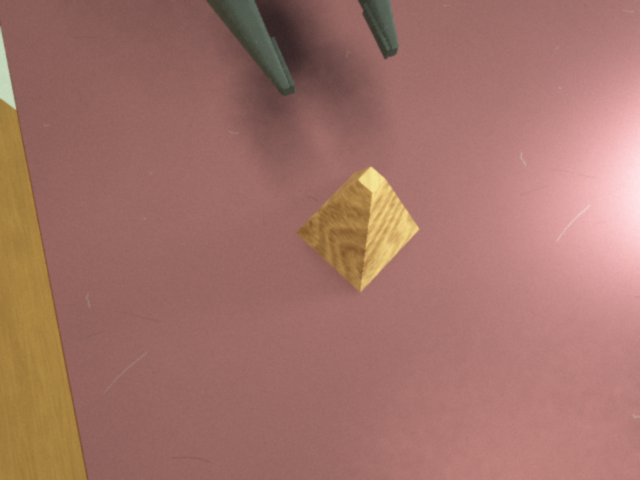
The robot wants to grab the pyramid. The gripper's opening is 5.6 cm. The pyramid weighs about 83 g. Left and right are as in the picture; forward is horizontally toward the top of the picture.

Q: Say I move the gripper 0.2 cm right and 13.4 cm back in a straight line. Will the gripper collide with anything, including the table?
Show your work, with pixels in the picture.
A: Path of the gripper's tip: (340, 72) to (348, 307)
Height above the table: 6.9 cm to 6.9 cm
After 8.3 cm, a finger hits the pyramid at (392, 193).
Answer: Yes.
